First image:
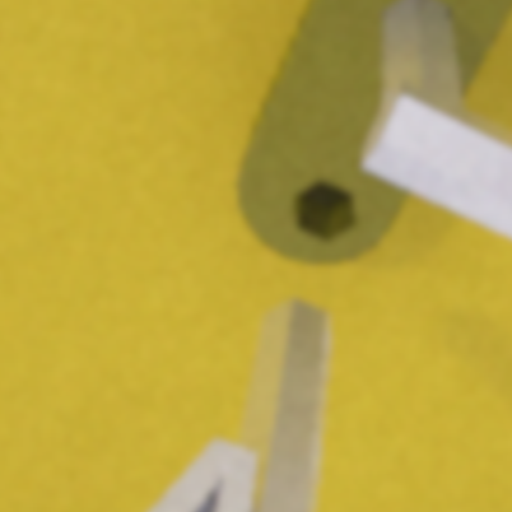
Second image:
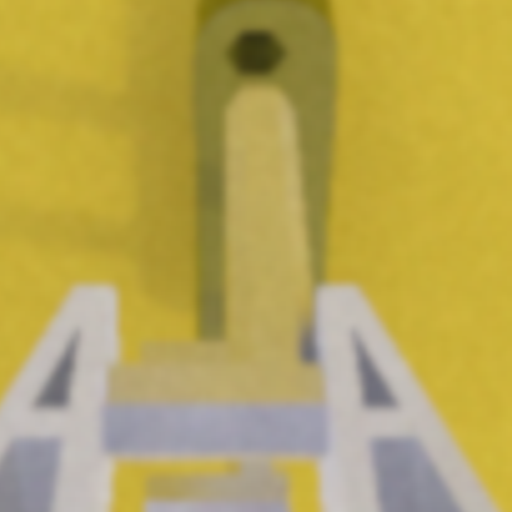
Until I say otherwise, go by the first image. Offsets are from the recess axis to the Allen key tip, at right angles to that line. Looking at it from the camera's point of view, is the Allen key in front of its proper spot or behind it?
behind
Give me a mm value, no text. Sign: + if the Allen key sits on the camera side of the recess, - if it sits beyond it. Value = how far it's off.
-6.2
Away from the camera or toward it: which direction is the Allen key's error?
Away from the camera.
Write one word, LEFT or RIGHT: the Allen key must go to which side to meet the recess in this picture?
RIGHT
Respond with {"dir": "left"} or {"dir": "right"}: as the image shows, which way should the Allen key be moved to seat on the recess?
{"dir": "right"}
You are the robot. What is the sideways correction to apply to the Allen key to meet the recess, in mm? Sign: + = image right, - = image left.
+1.6 mm
